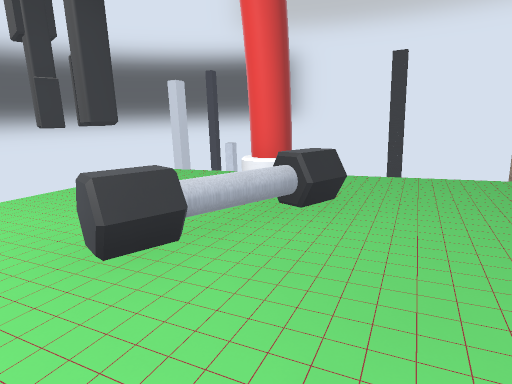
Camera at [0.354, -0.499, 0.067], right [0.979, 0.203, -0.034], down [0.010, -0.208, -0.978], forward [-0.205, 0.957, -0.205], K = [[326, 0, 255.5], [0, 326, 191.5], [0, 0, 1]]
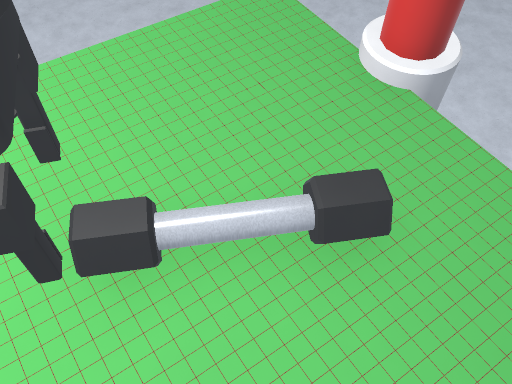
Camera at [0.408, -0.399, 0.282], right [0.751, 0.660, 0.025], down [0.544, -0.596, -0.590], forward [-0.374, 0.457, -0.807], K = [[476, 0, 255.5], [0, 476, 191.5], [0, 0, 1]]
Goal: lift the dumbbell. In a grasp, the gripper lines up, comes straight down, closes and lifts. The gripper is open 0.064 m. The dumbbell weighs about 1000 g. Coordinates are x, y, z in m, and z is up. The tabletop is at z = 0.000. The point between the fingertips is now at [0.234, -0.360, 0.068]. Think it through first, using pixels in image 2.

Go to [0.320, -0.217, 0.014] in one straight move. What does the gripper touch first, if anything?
Path of the gripper's tip: [50, 207] to [323, 193]
Height above the table: 0.068 m to 0.014 m
After 0.150 m, a finger hits the dumbbell at [318, 238].
Answer: The dumbbell
